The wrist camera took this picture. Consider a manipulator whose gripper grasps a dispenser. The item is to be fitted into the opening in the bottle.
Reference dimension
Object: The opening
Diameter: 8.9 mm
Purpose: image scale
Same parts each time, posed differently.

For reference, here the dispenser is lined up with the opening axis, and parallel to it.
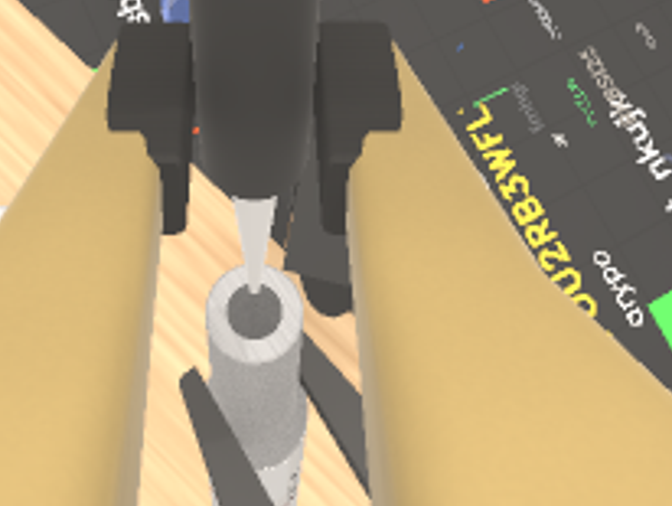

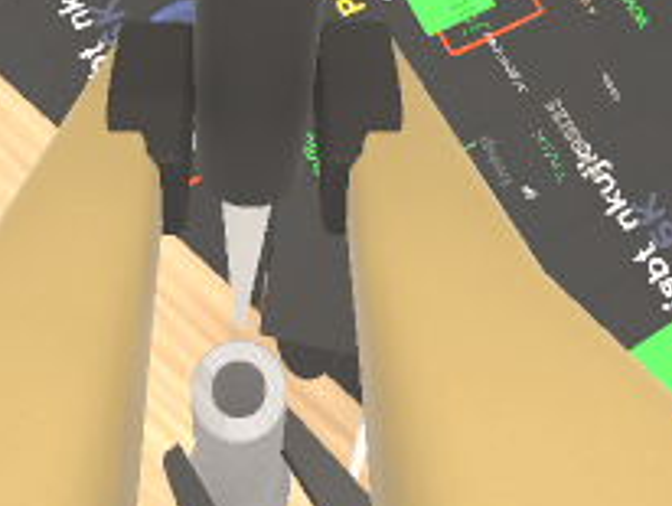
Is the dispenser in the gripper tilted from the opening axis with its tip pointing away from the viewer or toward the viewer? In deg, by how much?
3° toward
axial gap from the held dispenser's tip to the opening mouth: 20.2 mm

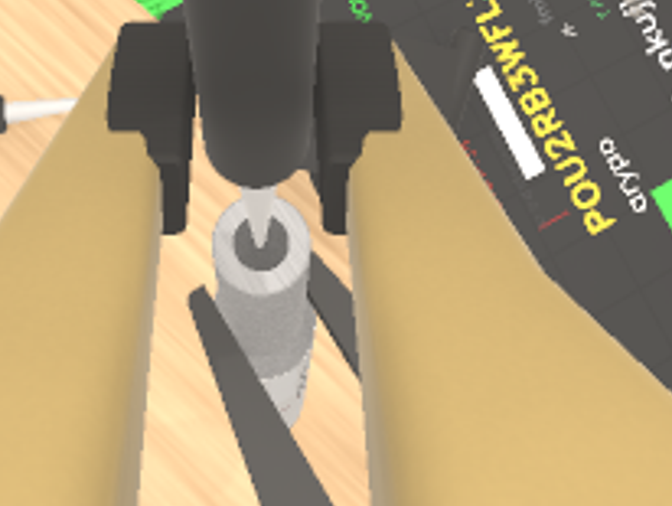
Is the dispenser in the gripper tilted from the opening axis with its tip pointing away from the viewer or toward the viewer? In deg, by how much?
0°
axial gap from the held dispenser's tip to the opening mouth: 0.2 mm

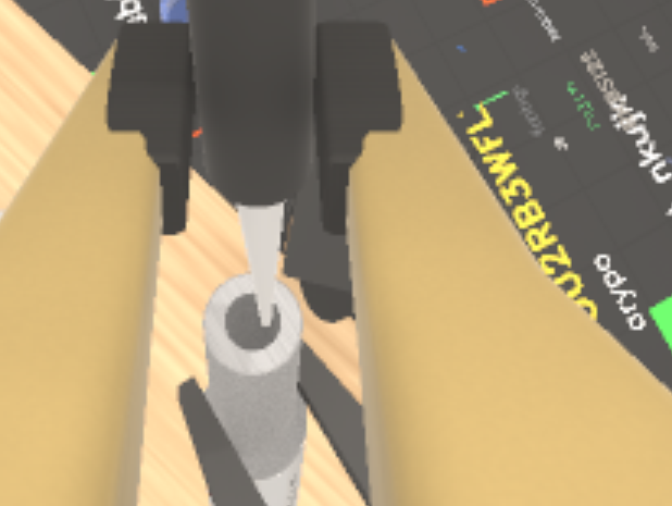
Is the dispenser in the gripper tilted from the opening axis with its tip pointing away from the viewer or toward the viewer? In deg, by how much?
5° toward
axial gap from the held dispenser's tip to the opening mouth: 8.6 mm

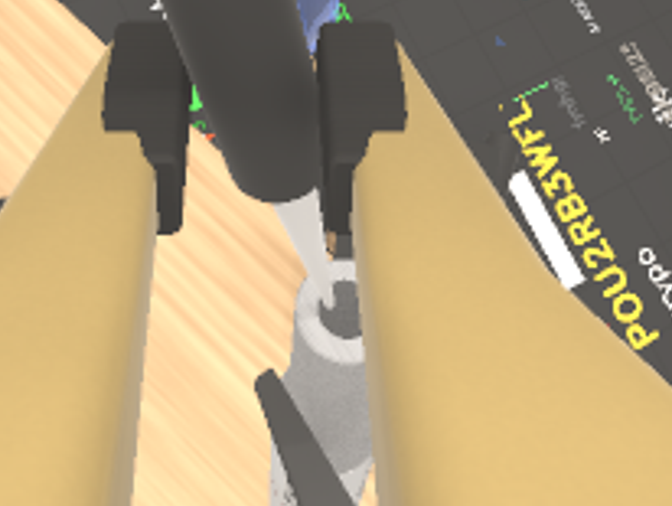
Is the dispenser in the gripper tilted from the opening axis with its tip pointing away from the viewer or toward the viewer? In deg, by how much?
0°
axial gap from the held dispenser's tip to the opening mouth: 2.2 mm

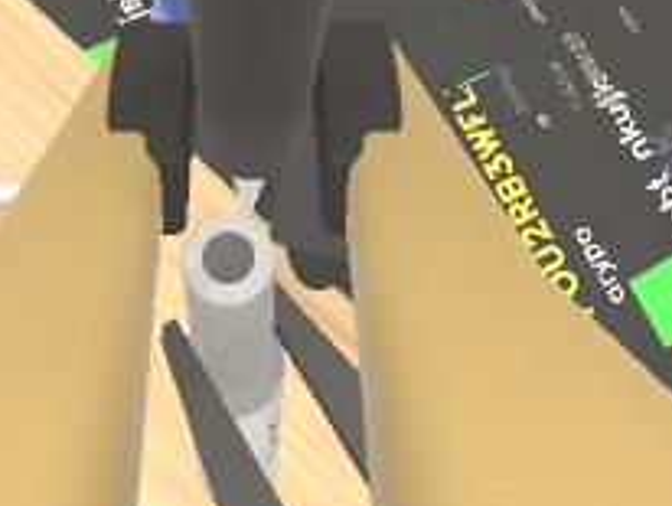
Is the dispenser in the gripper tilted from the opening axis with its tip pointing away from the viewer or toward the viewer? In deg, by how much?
12° away
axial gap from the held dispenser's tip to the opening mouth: 12.0 mm

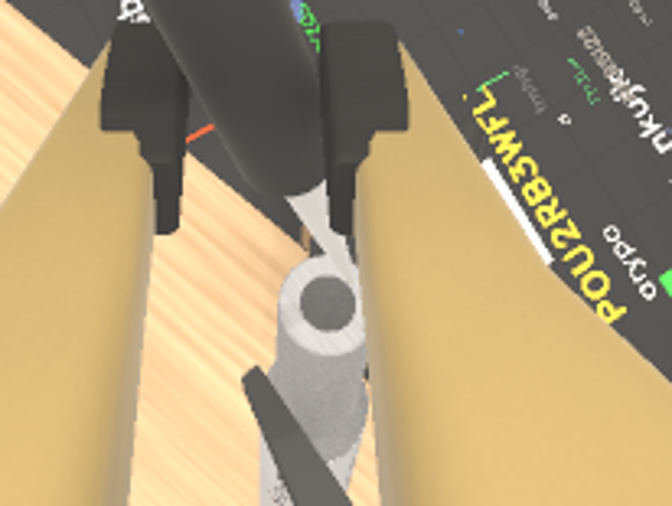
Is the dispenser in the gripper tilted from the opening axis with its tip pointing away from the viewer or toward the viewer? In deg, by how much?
3° away
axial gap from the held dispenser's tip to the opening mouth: 8.7 mm

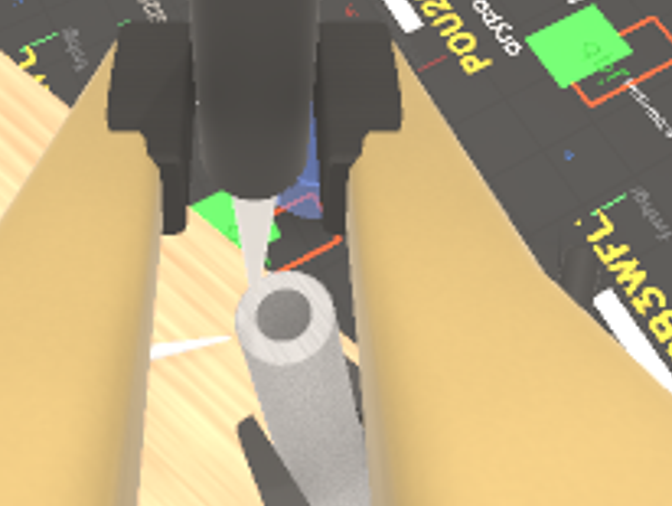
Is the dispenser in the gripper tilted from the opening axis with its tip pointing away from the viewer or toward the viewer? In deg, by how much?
13° away
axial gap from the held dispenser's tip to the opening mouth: 7.2 mm
